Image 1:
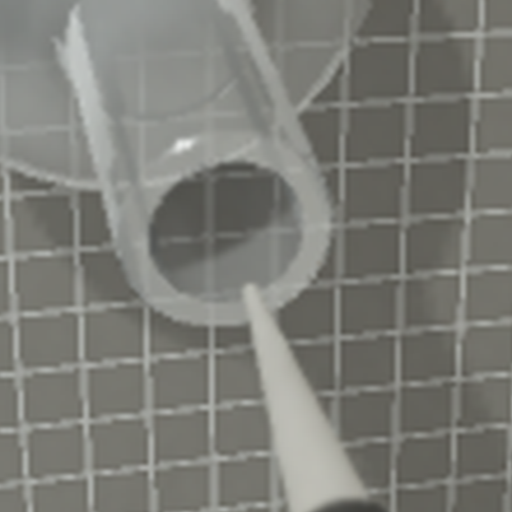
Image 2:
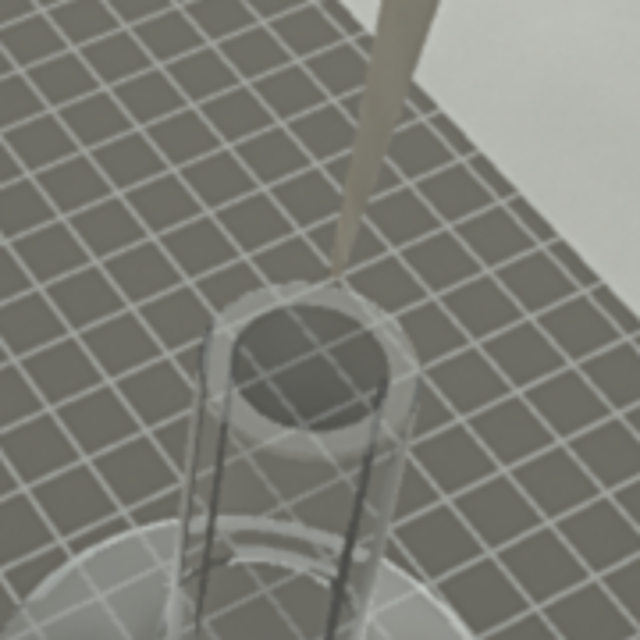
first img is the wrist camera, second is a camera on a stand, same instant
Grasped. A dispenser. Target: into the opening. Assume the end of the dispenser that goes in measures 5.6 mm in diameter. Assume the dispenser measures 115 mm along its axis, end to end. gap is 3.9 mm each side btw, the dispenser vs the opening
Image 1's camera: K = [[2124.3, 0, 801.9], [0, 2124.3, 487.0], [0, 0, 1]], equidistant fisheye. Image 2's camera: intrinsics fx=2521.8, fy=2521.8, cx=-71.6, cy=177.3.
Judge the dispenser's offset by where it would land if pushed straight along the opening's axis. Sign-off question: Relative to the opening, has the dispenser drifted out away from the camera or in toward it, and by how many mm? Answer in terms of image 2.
Out away from the camera, 1 mm

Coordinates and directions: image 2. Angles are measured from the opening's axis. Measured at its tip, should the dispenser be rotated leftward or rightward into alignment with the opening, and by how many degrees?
Rightward, 3.7°

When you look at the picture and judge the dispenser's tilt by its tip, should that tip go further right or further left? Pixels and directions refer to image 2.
The tip should go further right.

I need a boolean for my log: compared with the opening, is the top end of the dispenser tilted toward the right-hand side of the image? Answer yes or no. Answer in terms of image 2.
yes

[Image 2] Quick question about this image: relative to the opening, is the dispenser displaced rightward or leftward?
It's displaced rightward.

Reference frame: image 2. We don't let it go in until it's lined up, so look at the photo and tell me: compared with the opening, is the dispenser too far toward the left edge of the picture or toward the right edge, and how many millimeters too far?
Toward the right edge, 1 mm

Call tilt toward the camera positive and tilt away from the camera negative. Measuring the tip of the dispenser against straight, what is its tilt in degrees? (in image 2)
+6.9°
